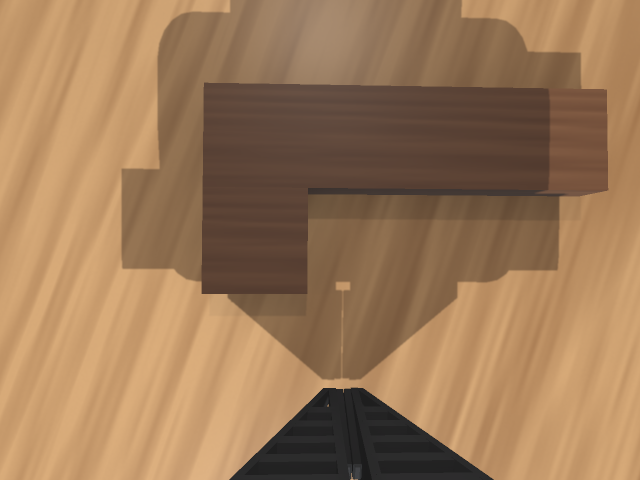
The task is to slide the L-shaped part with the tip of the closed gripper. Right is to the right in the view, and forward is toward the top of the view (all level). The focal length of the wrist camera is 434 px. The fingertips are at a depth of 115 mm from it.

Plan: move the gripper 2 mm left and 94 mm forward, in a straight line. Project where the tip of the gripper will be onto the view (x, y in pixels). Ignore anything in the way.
(335, 44)

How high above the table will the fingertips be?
4 mm

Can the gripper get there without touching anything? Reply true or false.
false
